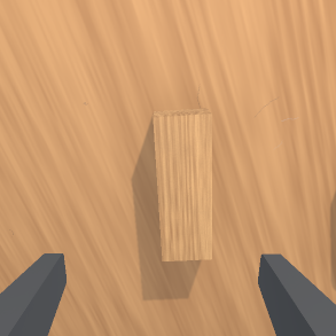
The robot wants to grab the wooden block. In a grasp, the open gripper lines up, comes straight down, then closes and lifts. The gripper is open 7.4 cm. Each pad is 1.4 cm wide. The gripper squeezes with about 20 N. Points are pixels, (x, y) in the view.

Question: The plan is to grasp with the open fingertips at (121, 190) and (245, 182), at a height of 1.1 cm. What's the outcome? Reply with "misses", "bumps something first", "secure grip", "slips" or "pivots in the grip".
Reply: secure grip
